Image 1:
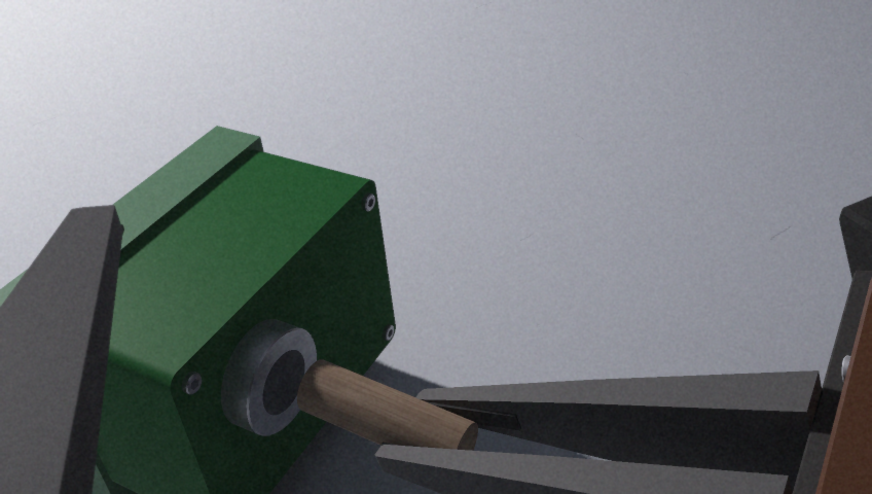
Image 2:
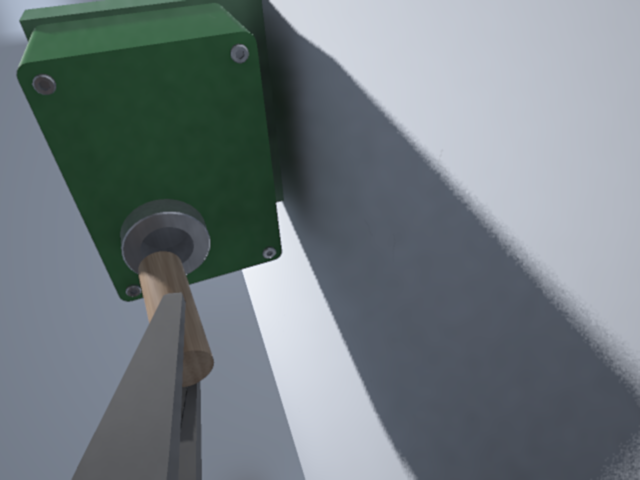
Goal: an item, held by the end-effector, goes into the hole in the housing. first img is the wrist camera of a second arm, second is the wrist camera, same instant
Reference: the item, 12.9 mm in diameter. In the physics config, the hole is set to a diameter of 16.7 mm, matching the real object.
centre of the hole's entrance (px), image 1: (284, 382)
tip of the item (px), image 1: (313, 385)
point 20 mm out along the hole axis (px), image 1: (352, 409)
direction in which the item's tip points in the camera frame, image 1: [-0.88, -0.29, 0.38]
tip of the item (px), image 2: (160, 268)
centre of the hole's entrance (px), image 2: (167, 248)
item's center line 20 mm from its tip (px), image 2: (172, 311)
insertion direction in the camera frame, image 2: [-0.37, -0.58, 0.73]
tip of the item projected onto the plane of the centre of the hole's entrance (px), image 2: (157, 250)
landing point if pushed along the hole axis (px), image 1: (282, 373)

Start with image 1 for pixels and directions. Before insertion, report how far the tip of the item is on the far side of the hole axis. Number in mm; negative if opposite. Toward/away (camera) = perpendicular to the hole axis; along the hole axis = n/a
-2.7

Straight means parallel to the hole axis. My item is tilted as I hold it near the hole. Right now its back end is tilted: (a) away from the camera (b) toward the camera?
a

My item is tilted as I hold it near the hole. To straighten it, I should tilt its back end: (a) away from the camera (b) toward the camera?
b

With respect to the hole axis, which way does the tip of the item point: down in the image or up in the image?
up

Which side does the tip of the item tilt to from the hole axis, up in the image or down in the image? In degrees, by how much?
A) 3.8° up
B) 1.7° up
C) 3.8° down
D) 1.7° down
B

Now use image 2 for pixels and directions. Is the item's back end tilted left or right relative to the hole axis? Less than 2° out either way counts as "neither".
right

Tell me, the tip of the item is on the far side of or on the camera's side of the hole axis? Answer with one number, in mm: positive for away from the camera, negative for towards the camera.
0.3
